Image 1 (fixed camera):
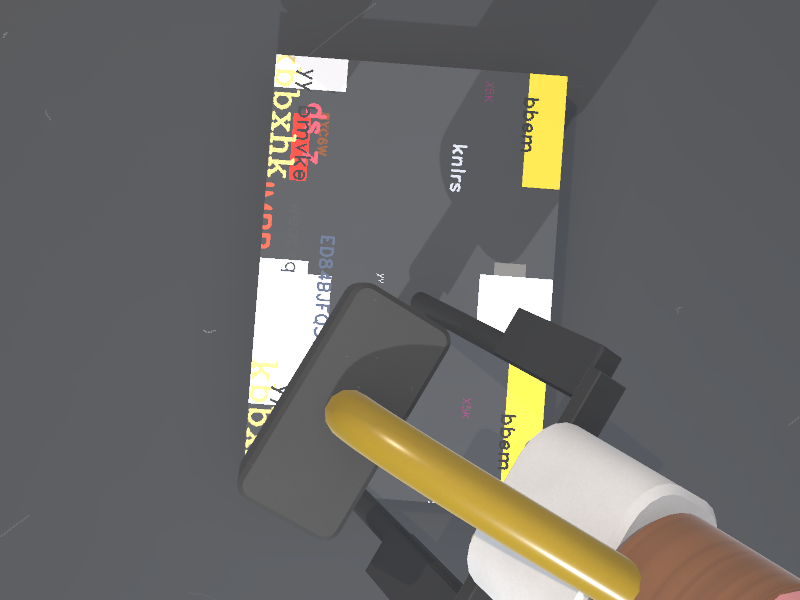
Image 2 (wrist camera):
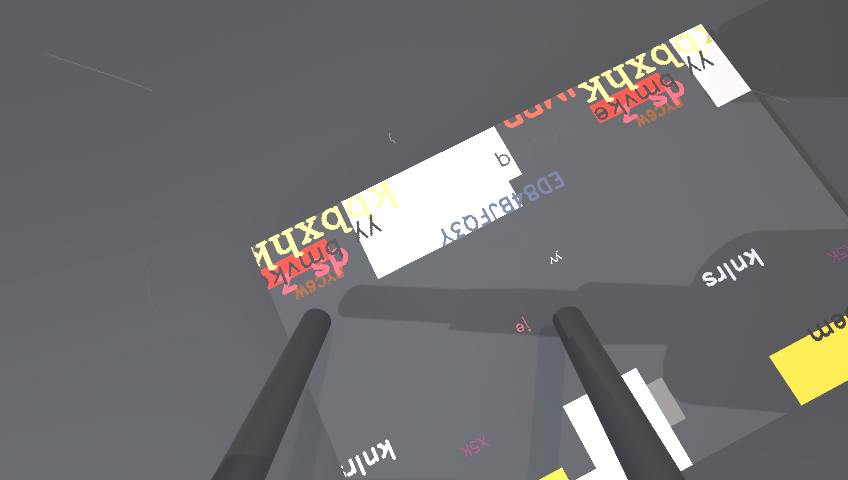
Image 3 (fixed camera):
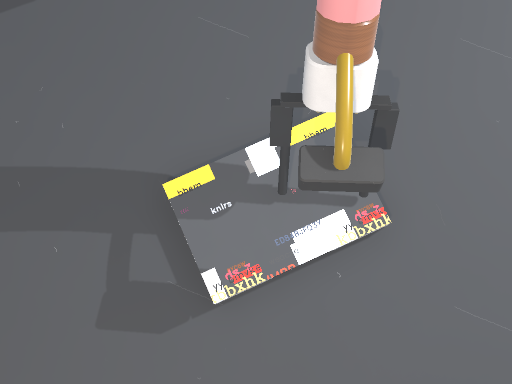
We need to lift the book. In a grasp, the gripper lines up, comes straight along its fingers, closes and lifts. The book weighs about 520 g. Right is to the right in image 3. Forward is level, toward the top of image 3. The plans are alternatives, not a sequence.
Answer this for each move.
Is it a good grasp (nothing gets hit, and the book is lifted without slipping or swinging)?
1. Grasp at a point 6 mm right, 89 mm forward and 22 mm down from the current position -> No.
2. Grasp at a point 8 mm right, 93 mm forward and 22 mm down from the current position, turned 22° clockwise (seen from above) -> No.
